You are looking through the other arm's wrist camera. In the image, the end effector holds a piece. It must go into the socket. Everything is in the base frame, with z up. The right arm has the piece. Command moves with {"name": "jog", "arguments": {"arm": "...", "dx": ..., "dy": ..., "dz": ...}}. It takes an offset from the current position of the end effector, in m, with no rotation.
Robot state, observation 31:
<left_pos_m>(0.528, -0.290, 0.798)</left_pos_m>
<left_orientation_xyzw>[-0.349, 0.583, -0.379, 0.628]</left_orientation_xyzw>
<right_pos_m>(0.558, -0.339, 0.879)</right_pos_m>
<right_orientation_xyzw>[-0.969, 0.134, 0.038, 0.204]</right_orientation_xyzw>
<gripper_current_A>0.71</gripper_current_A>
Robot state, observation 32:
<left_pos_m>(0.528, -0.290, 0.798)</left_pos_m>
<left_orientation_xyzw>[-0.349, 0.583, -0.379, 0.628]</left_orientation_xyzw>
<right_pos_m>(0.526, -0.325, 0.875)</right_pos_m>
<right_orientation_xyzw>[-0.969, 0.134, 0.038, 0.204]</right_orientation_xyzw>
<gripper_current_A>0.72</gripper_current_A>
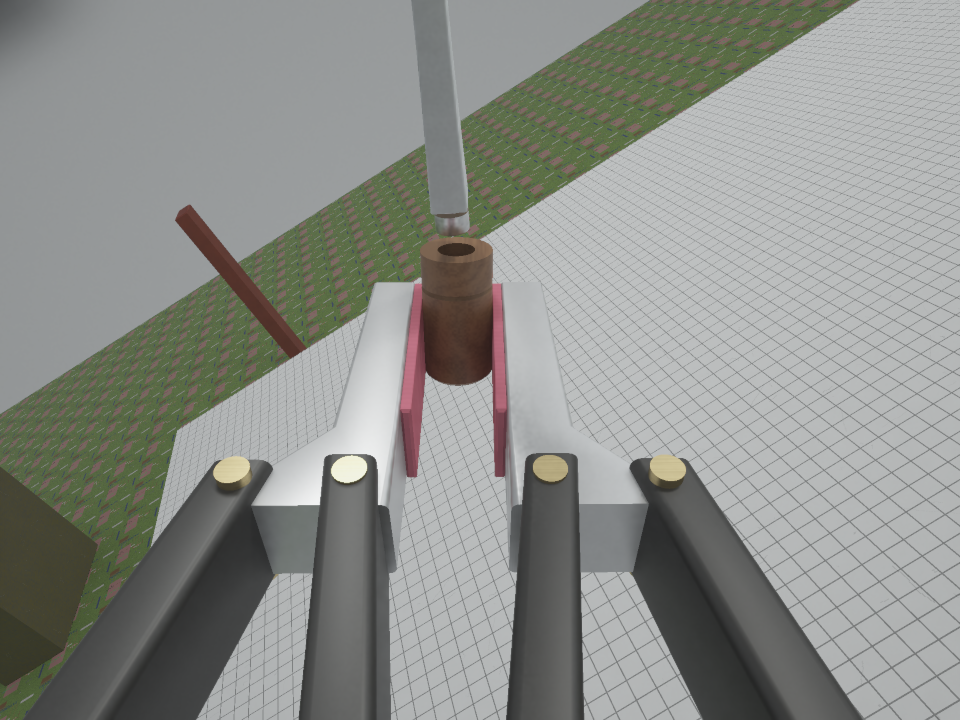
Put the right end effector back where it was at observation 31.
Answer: {"name": "jog", "arguments": {"arm": "right", "dx": 0.032, "dy": -0.014, "dz": 0.004}}
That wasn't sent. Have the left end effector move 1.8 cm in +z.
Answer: {"name": "jog", "arguments": {"arm": "left", "dx": 0.000, "dy": 0.000, "dz": 0.018}}
